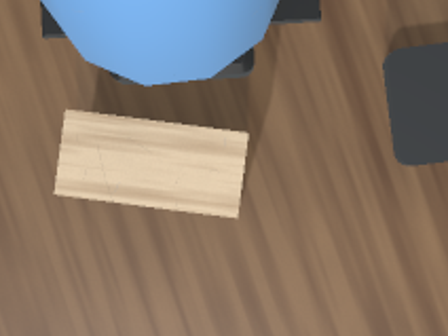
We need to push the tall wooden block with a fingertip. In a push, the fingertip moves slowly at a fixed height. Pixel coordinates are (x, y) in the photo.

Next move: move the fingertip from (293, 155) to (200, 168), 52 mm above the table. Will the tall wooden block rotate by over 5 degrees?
No.
